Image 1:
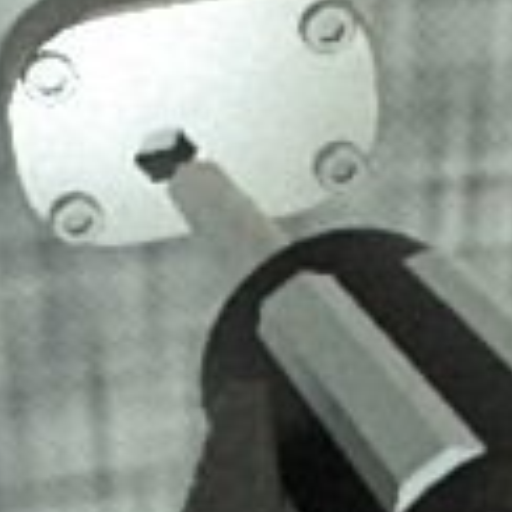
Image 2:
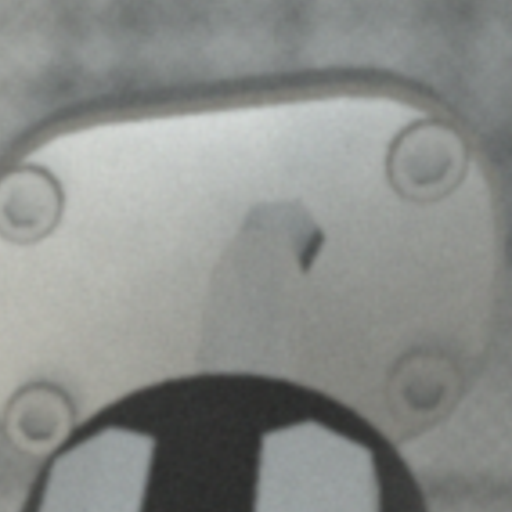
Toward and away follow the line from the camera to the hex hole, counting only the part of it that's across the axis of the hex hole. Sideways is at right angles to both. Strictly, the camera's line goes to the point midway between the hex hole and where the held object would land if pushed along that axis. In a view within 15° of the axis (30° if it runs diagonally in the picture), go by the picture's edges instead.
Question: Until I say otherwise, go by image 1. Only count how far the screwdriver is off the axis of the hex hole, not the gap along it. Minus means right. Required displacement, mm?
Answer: 1.4 mm
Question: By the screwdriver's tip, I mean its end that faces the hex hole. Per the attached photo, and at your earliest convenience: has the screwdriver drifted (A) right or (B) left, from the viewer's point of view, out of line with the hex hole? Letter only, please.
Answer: A
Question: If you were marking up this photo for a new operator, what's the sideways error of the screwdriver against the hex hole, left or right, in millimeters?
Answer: Right, 1.4 mm
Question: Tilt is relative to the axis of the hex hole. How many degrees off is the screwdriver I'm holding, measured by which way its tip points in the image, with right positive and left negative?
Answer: -5°
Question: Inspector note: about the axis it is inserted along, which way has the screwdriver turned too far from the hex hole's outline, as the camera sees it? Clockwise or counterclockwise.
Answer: clockwise
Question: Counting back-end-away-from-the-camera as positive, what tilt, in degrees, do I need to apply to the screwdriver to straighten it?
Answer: 7 degrees
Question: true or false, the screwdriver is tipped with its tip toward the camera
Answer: false
